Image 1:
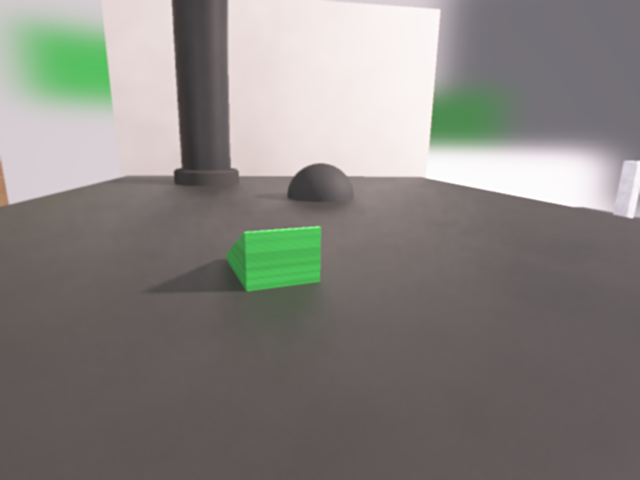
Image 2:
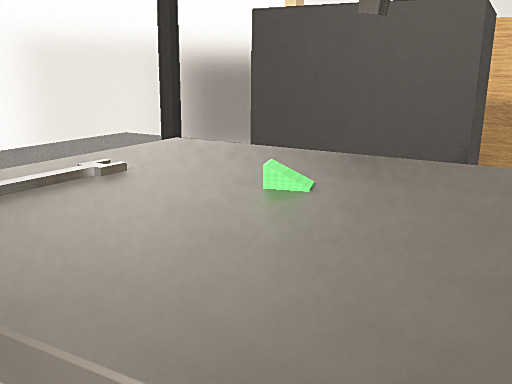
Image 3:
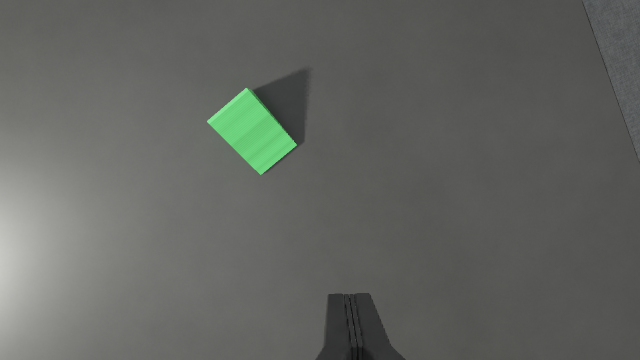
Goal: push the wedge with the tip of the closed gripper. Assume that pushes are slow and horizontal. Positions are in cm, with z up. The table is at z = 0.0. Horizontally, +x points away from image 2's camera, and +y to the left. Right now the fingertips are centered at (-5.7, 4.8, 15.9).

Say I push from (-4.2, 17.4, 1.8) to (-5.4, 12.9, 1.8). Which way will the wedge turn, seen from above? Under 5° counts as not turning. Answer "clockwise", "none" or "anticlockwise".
anticlockwise
